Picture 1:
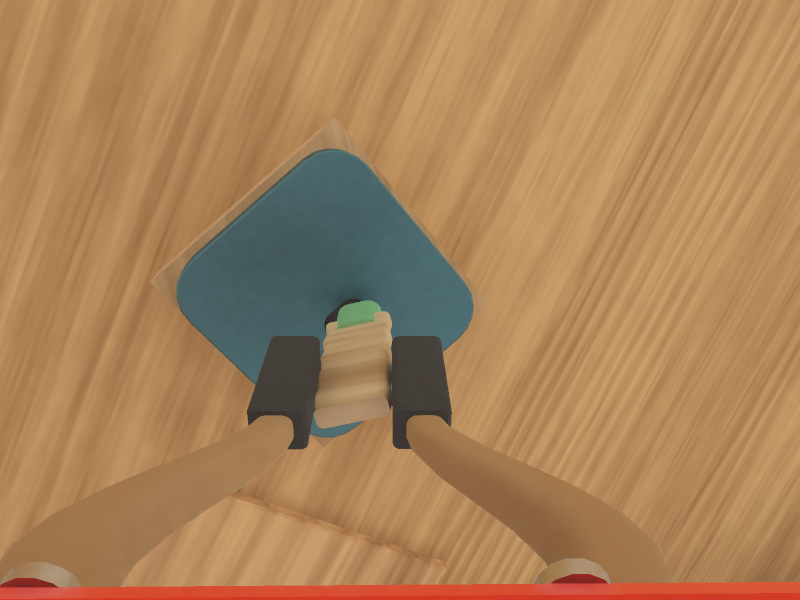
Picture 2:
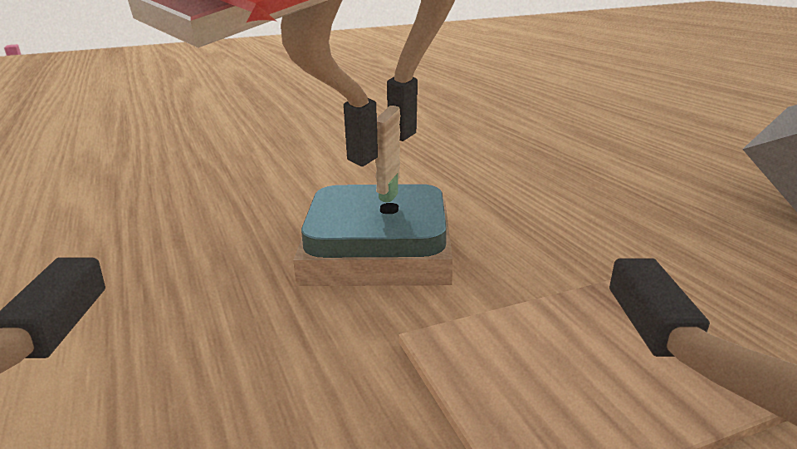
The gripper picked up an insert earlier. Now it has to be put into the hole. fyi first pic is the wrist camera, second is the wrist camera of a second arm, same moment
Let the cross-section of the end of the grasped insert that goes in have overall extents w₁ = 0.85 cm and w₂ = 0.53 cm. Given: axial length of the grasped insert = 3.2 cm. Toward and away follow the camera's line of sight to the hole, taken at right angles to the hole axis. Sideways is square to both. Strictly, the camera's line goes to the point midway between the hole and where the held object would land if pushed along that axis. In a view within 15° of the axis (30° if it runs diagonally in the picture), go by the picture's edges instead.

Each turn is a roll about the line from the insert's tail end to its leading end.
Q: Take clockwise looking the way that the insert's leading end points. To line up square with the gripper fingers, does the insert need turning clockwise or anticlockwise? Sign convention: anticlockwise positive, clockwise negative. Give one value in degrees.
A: -13.6
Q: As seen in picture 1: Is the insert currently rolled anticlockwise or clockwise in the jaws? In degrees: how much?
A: Anticlockwise, 13.6°
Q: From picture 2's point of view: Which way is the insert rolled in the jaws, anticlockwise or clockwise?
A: Anticlockwise
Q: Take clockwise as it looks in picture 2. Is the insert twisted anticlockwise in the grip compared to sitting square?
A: Yes
